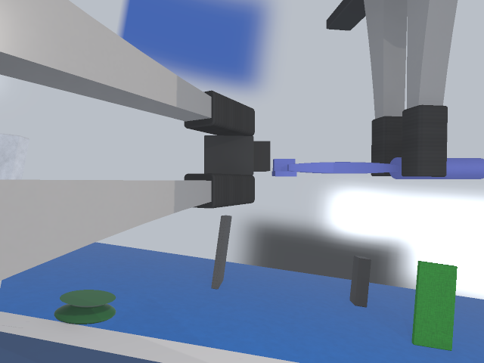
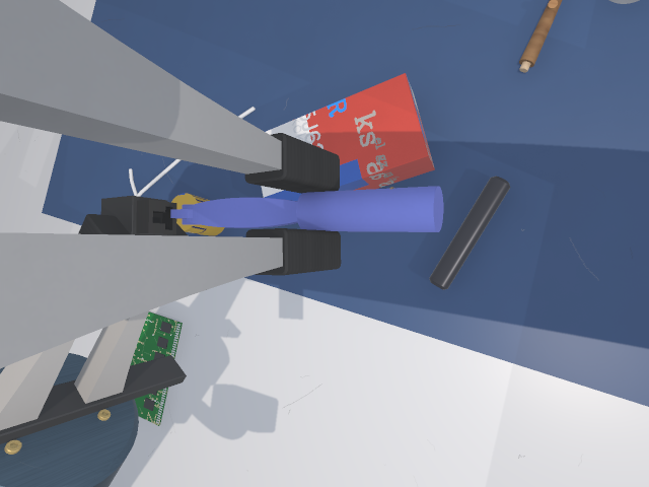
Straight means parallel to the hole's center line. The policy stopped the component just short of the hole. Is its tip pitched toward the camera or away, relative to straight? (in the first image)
Its tip is pitched away from the camera.
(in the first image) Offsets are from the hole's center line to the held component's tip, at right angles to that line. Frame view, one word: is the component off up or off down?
down
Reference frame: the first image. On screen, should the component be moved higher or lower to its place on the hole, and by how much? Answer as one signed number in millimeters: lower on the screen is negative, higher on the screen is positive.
+4 mm
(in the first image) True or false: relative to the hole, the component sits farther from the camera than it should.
True
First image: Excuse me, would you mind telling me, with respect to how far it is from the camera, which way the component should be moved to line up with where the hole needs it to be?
Nearer the camera
